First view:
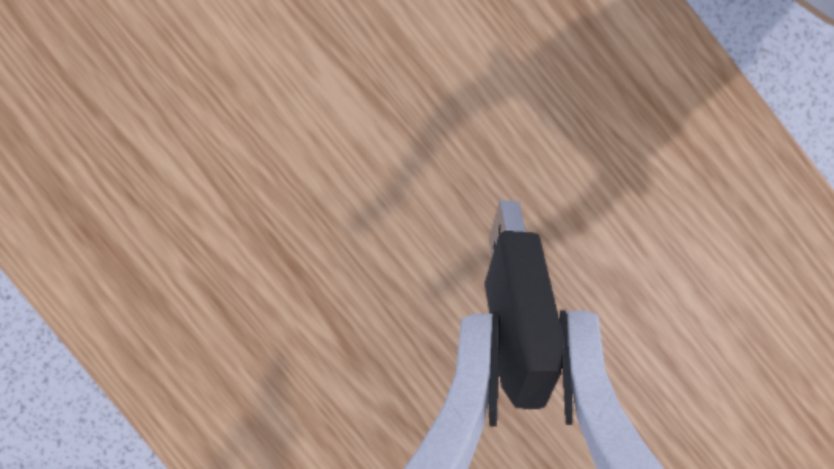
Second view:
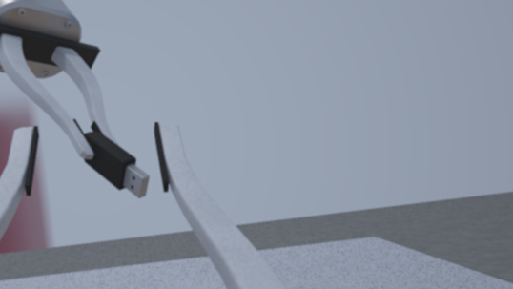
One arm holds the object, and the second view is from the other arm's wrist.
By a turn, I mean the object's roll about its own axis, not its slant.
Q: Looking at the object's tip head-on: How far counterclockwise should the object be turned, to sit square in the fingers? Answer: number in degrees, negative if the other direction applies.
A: -16
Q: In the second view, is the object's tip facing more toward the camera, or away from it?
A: Toward
